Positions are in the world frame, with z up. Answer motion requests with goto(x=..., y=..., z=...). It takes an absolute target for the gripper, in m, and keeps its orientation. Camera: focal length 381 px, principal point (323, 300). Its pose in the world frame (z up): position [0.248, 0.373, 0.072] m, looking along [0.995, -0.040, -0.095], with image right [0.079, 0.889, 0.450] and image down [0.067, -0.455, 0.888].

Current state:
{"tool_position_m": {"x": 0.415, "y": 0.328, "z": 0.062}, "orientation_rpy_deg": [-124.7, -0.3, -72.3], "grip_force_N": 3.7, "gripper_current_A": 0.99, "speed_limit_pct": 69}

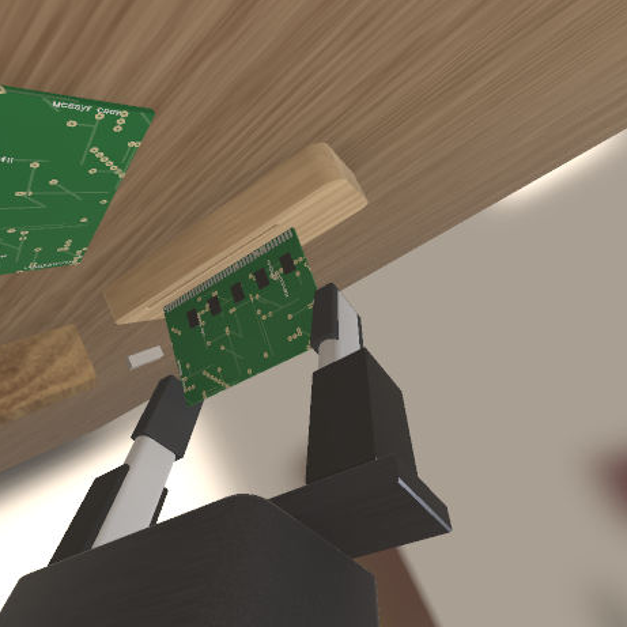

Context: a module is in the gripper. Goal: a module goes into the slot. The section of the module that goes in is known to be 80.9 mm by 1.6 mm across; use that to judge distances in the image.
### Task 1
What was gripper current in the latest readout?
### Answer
0.99 A
